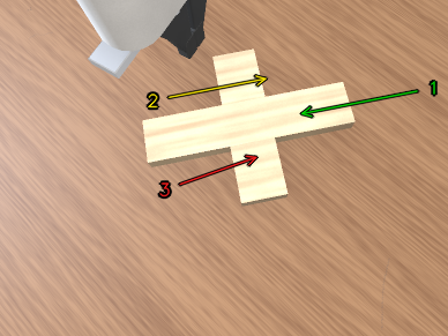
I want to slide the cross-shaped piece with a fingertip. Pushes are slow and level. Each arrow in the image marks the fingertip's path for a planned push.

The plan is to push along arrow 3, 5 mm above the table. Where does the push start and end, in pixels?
From [179, 184] to [256, 157]

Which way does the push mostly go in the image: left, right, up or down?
right

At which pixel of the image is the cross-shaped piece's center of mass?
[248, 124]

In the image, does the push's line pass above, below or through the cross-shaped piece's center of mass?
Below it

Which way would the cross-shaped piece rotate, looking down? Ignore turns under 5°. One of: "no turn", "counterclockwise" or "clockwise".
counterclockwise
